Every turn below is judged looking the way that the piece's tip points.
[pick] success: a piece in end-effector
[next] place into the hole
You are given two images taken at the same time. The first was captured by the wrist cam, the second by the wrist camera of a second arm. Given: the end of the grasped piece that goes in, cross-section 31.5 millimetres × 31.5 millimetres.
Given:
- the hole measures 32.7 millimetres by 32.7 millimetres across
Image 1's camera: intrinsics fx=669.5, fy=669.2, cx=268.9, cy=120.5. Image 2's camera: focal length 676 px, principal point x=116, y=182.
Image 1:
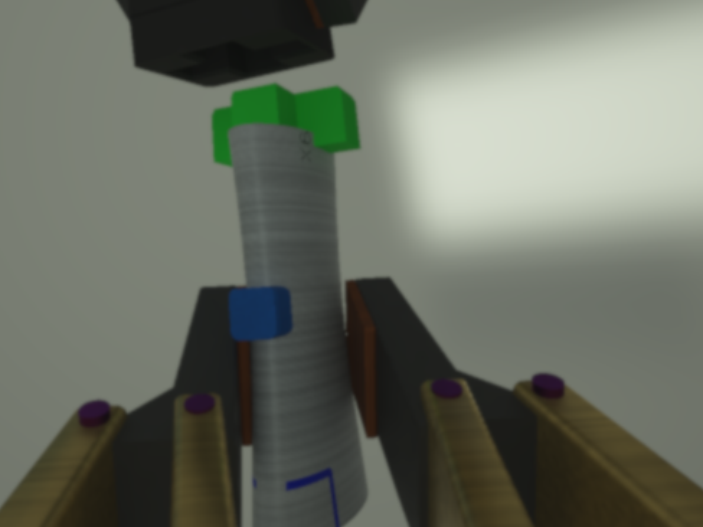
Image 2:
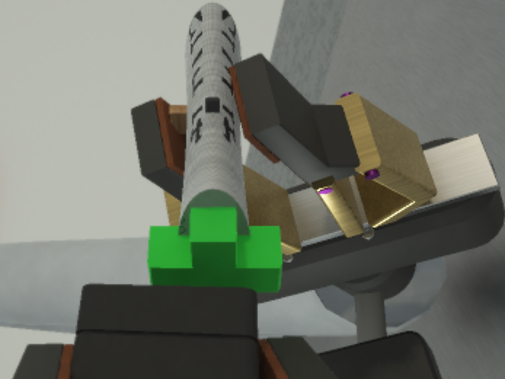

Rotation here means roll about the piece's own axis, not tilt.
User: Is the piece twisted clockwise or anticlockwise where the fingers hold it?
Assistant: Anticlockwise
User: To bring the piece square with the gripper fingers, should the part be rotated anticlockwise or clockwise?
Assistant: Clockwise
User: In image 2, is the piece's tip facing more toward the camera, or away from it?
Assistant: Toward
